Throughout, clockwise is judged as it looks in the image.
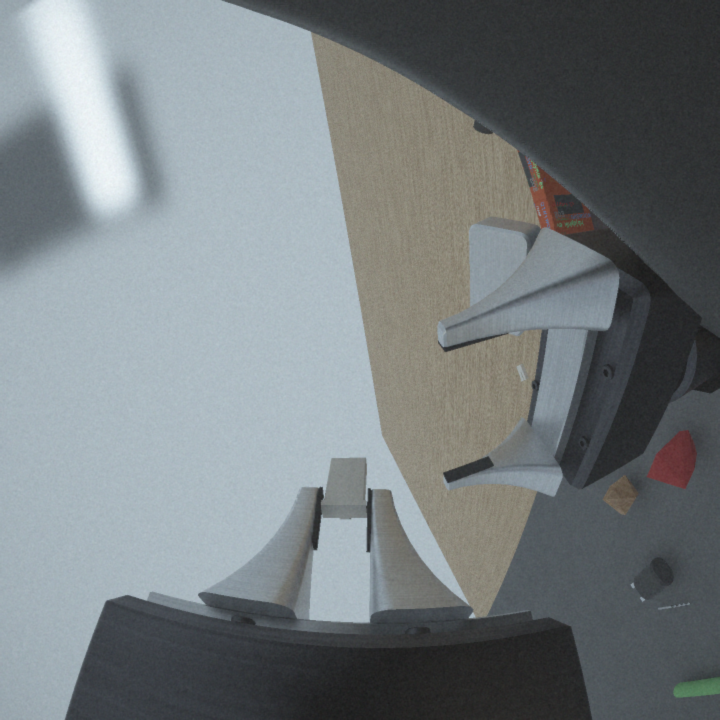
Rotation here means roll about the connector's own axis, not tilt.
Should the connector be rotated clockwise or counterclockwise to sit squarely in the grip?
Clockwise
